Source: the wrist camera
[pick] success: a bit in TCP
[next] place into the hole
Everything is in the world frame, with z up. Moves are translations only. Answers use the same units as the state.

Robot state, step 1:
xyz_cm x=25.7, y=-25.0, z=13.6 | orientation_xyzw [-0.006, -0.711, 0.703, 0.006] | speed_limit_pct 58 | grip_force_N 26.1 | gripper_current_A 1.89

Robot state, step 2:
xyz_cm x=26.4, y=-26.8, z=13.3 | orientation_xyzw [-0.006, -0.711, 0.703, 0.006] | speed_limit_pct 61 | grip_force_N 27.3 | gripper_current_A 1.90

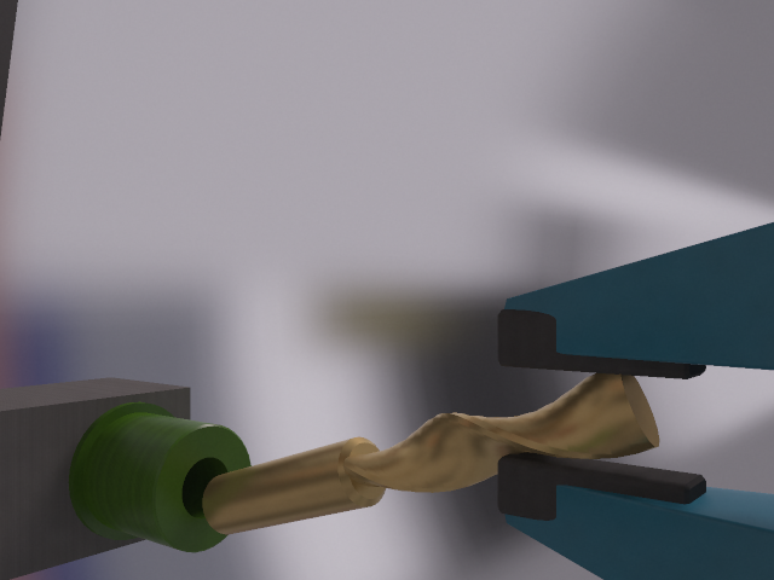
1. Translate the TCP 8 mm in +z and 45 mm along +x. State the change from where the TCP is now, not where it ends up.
x=4.5, y=0.0, z=0.8
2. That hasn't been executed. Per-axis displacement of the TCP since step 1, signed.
x=0.7, y=-1.8, z=-0.3
